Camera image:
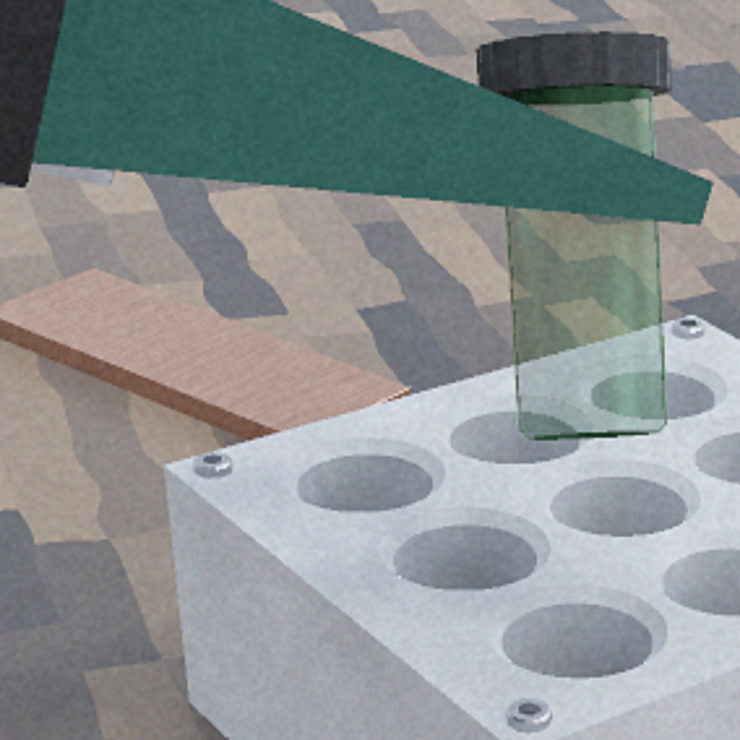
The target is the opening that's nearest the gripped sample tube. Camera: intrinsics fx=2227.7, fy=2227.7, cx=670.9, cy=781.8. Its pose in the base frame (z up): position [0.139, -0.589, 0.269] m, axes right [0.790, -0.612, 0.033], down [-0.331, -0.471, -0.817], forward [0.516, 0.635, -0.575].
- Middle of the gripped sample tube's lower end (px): x=593, y=435
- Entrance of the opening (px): x=577, y=629
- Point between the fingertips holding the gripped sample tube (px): x=624, y=174
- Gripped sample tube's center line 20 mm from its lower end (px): x=585, y=275
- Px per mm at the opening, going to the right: 7.3
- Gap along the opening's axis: 30.2 mm
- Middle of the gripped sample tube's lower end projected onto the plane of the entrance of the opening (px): x=590, y=637
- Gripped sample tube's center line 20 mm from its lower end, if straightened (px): x=595, y=287
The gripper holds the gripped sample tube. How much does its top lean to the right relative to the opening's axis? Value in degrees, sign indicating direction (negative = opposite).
-4
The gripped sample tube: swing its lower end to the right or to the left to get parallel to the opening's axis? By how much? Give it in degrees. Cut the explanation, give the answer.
Left, 4°
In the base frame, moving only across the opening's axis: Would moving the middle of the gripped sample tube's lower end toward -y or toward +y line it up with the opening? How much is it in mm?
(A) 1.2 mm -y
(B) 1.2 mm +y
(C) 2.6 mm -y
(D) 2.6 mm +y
D
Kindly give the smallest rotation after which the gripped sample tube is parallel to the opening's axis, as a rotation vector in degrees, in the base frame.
[21, -11, 0]
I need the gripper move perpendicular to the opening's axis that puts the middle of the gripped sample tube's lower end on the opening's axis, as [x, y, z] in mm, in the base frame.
[-0.3, 2.6, 0.0]
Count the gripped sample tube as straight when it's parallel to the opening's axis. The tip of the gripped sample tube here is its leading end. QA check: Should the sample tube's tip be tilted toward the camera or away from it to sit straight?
The tip should be tilted 24° away from the camera.
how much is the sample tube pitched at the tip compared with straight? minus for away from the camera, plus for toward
+24°
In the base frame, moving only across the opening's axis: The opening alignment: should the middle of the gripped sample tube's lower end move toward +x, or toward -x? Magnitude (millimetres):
-x, 0.3 mm
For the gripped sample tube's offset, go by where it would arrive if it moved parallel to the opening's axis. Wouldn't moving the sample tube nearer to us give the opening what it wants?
No
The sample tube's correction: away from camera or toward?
Away from the camera.
